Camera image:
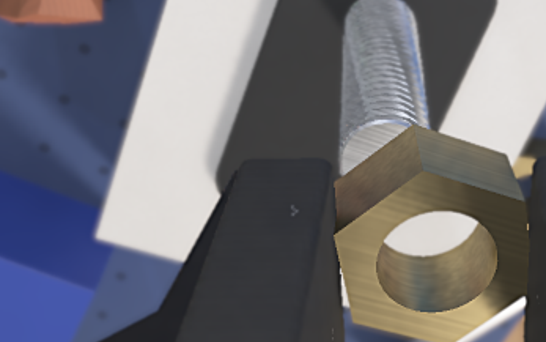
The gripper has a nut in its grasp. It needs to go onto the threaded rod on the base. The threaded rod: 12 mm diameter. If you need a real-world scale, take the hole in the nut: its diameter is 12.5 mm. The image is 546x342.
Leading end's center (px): [426, 209]
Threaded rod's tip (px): [386, 162]
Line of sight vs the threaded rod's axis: 30°
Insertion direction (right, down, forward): [-0.09, -0.47, 0.88]
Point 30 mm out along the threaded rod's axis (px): [393, 327]
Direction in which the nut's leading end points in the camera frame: [-0.14, -0.45, 0.88]
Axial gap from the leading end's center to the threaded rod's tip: 10.9 mm
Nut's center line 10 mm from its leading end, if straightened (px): [432, 264]
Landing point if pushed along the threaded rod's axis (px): [420, 160]
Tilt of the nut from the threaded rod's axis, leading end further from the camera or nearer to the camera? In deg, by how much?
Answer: Further, 1°
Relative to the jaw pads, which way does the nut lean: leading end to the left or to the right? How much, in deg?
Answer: Left, 6°
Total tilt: 3°
